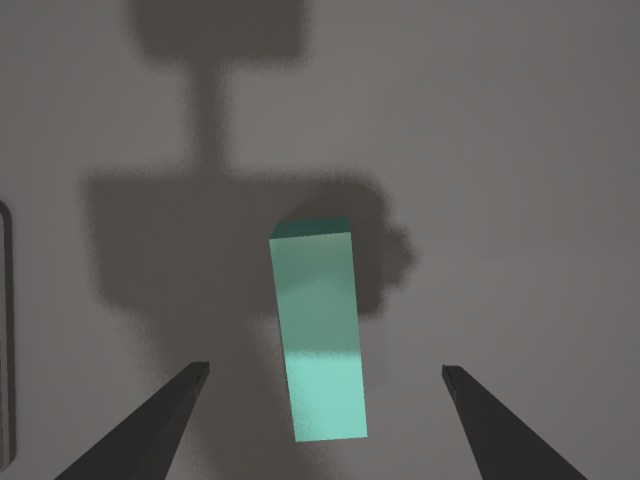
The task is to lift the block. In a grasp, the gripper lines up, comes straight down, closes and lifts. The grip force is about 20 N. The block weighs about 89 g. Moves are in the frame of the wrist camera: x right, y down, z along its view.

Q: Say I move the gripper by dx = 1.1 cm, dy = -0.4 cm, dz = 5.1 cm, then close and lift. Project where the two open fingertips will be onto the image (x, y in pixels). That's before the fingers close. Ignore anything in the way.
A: [262, 324] and [435, 326]

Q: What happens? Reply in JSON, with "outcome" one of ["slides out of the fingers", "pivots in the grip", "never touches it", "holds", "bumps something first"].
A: {"outcome": "holds"}
